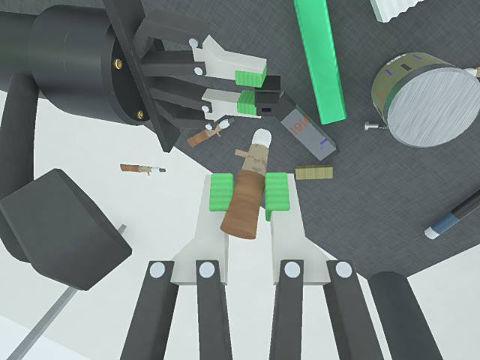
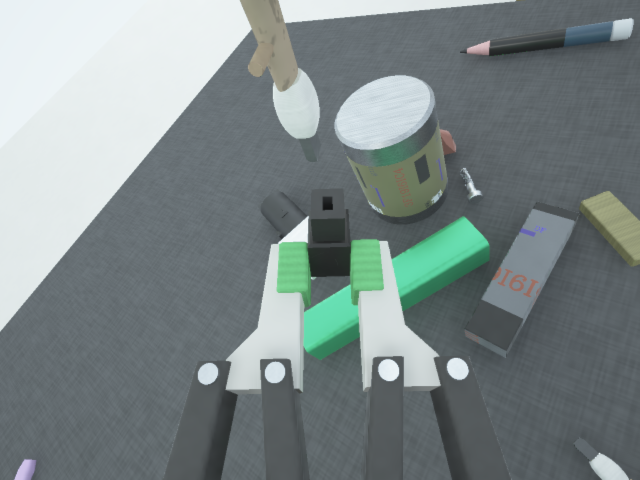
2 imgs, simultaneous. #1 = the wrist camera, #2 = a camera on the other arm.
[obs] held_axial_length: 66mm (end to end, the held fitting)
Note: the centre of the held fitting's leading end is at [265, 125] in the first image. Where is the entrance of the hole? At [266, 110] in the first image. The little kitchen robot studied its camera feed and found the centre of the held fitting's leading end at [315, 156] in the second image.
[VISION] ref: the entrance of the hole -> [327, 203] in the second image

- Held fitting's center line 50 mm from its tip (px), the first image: [247, 196]
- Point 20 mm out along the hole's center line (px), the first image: [264, 136]
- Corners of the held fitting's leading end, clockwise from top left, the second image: [313, 151], [320, 150], [317, 161], [310, 161]
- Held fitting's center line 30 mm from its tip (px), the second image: [265, 14]
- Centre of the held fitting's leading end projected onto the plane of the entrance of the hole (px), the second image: [318, 203]
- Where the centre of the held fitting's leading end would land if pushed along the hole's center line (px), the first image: [266, 106]
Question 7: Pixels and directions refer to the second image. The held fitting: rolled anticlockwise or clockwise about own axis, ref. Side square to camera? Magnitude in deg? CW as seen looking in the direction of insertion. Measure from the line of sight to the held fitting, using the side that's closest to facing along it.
Clockwise, 25.5°
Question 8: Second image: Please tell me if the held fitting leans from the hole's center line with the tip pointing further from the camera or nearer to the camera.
Further
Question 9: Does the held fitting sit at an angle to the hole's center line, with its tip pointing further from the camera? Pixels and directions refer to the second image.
Yes
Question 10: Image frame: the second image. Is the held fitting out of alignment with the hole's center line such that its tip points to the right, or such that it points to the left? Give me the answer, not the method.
Right
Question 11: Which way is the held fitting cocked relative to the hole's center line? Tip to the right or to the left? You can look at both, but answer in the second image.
Right
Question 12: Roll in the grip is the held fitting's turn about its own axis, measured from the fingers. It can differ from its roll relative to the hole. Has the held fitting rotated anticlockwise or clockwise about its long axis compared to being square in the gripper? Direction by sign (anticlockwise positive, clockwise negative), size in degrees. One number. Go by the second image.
-14.3
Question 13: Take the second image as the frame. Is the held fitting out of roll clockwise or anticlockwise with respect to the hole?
Clockwise
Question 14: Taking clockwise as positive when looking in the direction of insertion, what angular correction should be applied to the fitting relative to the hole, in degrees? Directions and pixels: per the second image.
-12.4°
